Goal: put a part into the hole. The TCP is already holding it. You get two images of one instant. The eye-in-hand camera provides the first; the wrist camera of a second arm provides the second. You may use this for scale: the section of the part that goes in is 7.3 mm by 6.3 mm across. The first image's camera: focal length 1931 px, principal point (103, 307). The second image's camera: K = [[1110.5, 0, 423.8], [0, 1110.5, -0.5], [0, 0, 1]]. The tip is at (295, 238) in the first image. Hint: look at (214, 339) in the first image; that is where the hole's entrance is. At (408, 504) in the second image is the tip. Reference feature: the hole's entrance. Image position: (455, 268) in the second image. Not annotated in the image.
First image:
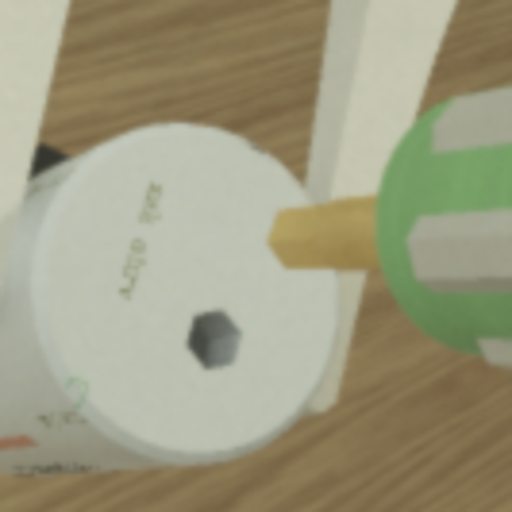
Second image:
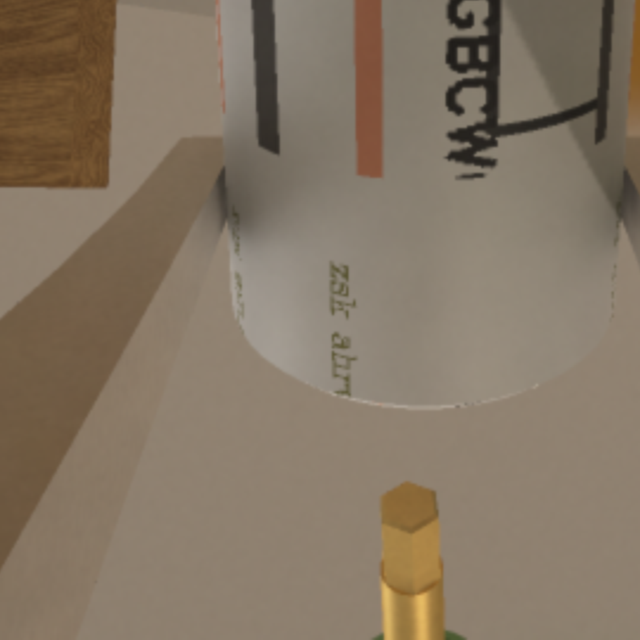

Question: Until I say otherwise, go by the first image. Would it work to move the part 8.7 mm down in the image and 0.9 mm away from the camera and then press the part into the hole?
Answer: Not yet. Swing the part's rear end 6° up in the image, pivoting on its tip. Turn it 2° counterclockwise, as seen from its rear end. Then make that move, and guide it straight in.
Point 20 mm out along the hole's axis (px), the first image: (296, 322)
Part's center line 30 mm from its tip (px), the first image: (455, 226)
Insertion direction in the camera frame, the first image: [-0.39, 0.10, 0.92]
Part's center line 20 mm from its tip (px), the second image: (413, 626)
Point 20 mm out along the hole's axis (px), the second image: (453, 418)
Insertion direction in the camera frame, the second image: [0.01, -0.95, -0.31]
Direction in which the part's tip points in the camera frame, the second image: [-0.02, -0.91, -0.41]
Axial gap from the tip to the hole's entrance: 25.7 mm
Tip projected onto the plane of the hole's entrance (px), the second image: (409, 305)
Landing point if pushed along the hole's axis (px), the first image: (189, 268)
